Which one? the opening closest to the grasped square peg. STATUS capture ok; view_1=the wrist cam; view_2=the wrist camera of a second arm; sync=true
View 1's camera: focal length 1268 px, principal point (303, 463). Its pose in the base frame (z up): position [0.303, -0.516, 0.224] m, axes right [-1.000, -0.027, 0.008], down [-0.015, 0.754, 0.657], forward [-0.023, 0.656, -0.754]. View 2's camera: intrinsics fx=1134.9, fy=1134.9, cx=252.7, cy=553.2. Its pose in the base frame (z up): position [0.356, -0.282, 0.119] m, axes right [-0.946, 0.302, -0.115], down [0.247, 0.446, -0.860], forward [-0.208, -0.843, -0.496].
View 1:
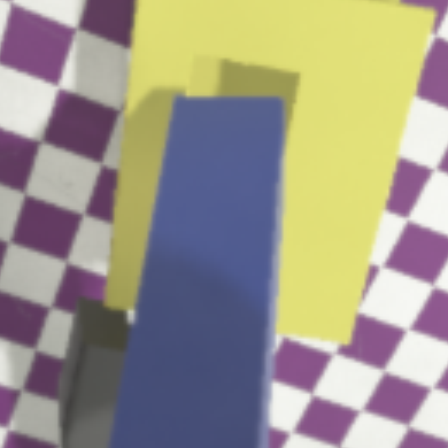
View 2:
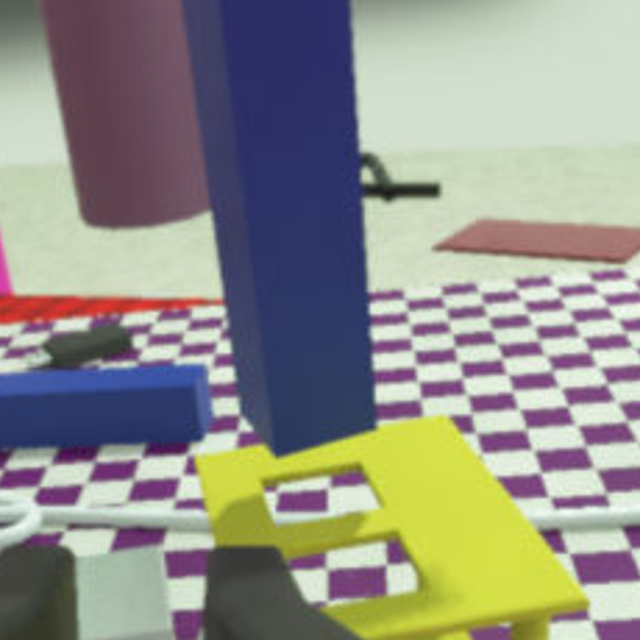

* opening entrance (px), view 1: (238, 113)
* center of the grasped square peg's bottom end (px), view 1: (231, 144)
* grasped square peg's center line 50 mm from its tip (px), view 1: (203, 372)
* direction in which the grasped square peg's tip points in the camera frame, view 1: [0.03, -0.72, 0.69]
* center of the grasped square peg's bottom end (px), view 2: (306, 421)
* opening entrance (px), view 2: (319, 491)
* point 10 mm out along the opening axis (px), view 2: (313, 431)
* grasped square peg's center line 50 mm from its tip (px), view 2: (269, 60)
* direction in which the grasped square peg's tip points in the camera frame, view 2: [0.12, 0.81, 0.58]
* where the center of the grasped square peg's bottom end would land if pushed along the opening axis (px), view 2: (313, 490)
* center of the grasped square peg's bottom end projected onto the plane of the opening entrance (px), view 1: (234, 109)

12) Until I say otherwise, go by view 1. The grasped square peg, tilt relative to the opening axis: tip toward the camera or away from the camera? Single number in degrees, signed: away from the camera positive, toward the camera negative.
-5.2

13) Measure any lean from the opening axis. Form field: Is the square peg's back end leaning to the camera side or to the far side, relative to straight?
The back end leans 5.2° to the far side.

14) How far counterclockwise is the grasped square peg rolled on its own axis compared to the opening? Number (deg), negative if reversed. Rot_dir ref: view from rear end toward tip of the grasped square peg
10.6

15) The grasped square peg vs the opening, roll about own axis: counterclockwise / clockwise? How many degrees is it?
counterclockwise, 10.6°

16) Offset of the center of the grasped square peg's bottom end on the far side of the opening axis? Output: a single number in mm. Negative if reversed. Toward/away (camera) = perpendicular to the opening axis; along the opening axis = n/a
-0.6

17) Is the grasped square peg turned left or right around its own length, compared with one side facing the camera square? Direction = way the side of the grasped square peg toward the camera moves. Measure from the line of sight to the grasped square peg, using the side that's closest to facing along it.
left

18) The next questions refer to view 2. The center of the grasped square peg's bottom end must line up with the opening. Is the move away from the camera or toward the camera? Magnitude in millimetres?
toward, 0.4 mm

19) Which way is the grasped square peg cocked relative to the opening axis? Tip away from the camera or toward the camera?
away

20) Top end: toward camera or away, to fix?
away
